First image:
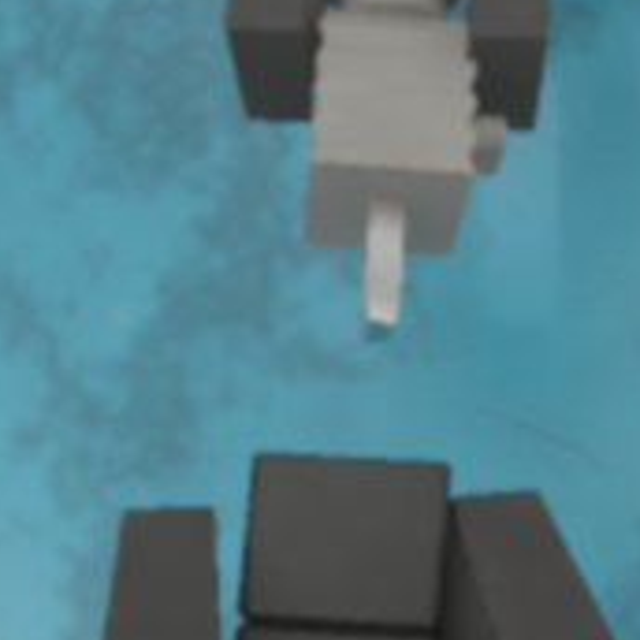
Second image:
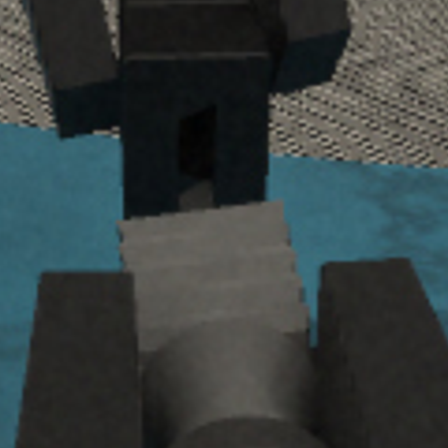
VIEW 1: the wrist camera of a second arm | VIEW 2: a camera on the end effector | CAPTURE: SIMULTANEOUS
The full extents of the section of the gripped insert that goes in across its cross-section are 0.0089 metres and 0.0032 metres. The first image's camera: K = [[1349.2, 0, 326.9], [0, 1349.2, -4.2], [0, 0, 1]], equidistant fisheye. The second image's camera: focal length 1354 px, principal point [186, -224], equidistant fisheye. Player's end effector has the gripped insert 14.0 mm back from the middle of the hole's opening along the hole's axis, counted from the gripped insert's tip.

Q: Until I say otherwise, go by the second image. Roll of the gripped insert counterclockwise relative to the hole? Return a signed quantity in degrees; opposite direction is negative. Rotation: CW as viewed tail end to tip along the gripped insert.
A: 6

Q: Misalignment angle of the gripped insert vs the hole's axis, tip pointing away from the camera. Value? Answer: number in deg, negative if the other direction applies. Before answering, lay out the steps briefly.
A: If it were straight, the gripped insert would be seen about 33° from end-on
It's seen about 37° from end-on
Its tail end leans 37 - 33 = 4° away from the camera, so its tip points towards the camera
=> -4
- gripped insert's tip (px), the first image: [378, 332]
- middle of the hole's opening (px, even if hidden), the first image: [356, 484]
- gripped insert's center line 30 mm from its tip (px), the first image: [391, 56]
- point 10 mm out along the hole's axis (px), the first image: [364, 377]
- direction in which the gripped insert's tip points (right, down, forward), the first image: [-0.06, 0.80, -0.59]
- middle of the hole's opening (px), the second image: [196, 145]
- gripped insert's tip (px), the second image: [196, 207]
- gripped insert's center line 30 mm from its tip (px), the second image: [229, 416]
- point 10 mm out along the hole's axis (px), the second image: [203, 193]
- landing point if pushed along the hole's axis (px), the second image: [187, 138]
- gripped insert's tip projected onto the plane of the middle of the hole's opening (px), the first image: [368, 483]

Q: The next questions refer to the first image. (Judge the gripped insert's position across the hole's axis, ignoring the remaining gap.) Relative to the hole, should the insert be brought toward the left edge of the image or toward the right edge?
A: It should be brought toward the left edge.

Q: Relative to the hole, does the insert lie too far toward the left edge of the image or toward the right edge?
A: It lies too far toward the right edge.
